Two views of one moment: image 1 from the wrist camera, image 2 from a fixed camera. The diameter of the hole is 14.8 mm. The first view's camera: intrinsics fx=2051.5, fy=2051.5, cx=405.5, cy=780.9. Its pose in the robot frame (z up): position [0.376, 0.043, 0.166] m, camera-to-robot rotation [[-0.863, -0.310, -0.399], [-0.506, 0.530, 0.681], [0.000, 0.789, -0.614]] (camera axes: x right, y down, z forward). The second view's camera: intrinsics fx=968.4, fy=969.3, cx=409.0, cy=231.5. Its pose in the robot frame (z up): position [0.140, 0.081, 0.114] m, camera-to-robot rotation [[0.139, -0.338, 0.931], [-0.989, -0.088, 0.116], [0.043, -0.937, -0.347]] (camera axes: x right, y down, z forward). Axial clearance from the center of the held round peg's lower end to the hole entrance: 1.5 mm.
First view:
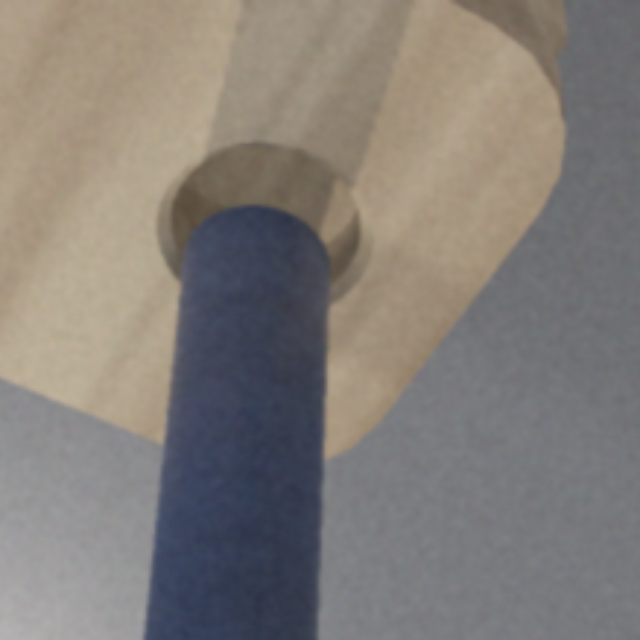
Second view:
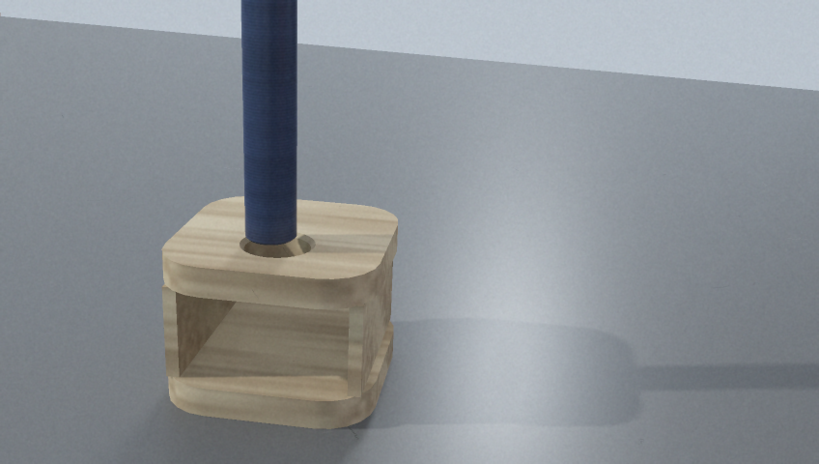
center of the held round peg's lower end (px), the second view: (271, 236)
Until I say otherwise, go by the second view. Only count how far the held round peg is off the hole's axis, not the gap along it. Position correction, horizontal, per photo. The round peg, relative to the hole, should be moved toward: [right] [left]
Right
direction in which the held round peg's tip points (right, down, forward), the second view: [-0.04, 0.94, 0.35]
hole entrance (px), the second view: (277, 243)
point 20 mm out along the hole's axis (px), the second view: (277, 156)
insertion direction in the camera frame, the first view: [0.00, -0.79, 0.61]
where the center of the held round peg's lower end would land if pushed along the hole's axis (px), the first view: (258, 249)
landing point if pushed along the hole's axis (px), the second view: (271, 243)
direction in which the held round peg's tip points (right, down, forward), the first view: [0.00, -0.79, 0.61]
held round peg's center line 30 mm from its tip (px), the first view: (238, 540)
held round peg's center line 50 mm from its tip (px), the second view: (269, 7)
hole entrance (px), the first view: (265, 235)
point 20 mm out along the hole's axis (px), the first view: (253, 410)
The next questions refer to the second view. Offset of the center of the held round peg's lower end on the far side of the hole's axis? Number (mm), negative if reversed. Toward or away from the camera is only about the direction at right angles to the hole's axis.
0.3
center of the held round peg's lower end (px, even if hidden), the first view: (257, 261)
